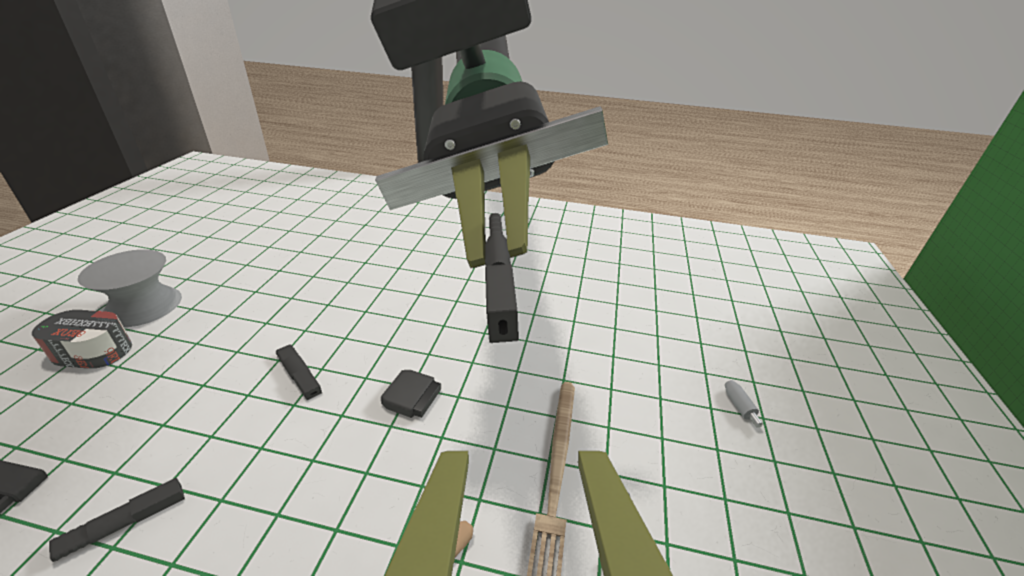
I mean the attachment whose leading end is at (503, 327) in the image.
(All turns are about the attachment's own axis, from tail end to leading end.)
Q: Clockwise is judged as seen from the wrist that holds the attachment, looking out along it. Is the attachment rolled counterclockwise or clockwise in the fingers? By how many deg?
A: counterclockwise, 14°

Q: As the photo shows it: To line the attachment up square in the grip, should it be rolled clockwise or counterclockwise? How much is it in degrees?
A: counterclockwise, 14°

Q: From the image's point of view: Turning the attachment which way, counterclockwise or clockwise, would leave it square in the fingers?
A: counterclockwise

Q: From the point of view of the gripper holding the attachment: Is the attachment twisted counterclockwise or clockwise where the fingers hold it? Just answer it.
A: counterclockwise
